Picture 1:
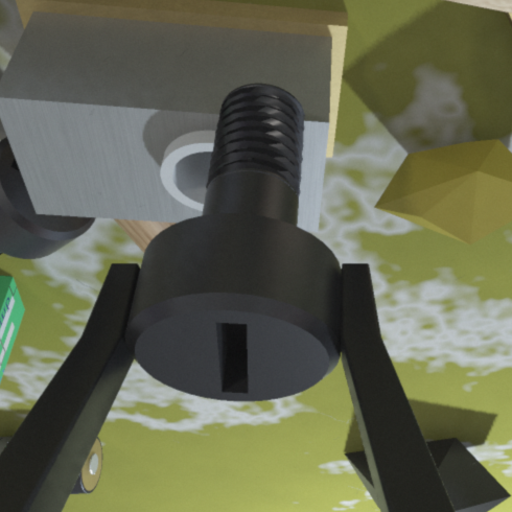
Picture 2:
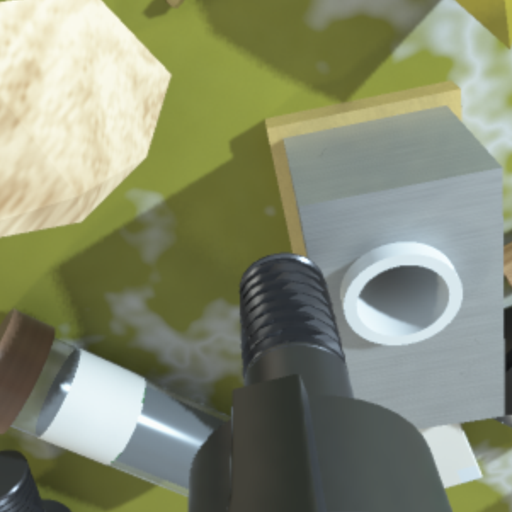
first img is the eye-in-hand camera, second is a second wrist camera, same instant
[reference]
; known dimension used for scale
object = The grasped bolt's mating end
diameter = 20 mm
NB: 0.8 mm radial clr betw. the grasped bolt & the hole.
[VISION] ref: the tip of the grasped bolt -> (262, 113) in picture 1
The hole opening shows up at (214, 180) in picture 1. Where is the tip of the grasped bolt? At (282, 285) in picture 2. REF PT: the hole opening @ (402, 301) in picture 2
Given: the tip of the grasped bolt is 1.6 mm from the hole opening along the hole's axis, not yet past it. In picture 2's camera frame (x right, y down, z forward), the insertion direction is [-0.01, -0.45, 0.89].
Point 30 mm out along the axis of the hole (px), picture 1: (198, 275)
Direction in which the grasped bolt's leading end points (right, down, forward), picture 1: [0.00, -0.77, 0.64]
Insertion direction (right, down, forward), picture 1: [0.00, -0.77, 0.64]
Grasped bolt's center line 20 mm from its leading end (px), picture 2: (292, 354)
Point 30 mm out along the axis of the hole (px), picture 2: (448, 412)
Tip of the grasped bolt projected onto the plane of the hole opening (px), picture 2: (281, 280)
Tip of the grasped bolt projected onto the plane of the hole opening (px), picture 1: (263, 108)

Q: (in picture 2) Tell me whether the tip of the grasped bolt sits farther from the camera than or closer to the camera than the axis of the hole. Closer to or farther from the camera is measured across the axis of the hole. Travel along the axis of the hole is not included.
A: Closer

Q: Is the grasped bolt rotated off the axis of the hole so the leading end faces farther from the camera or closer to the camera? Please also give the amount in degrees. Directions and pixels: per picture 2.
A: 0°
